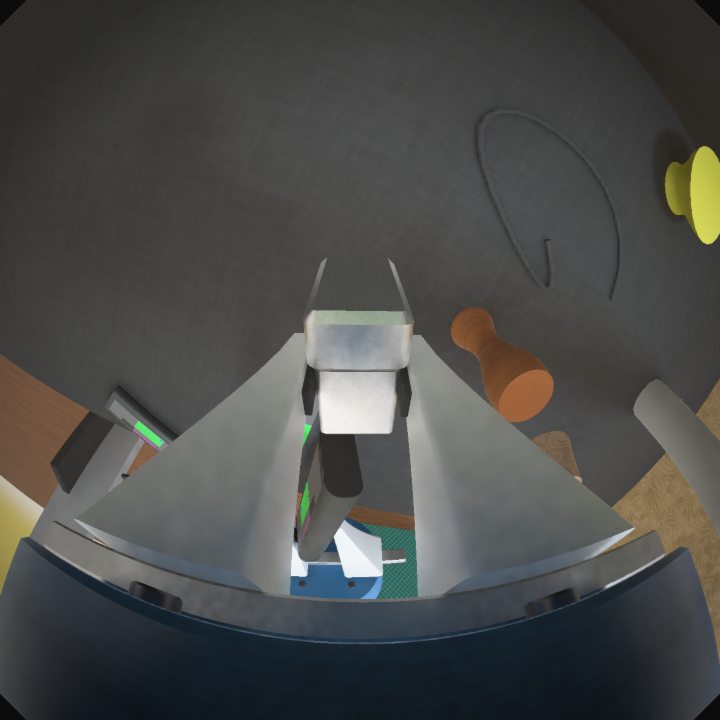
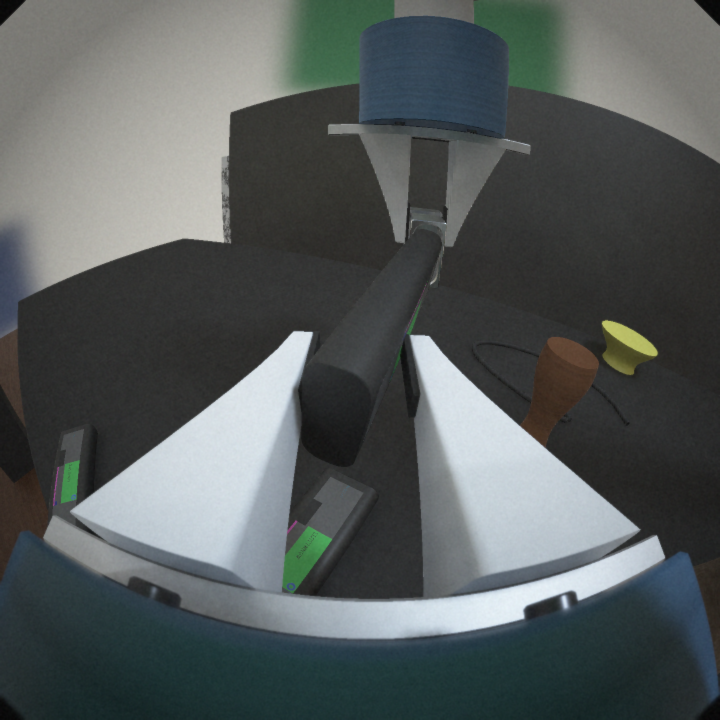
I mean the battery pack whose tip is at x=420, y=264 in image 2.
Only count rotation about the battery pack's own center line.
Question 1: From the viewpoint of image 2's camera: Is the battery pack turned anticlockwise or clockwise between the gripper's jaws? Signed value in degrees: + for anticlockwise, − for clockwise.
-8.0

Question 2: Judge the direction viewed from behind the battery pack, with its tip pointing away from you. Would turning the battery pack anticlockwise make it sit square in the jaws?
yes

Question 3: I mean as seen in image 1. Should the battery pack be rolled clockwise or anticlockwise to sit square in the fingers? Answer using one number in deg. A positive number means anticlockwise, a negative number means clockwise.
-8.0
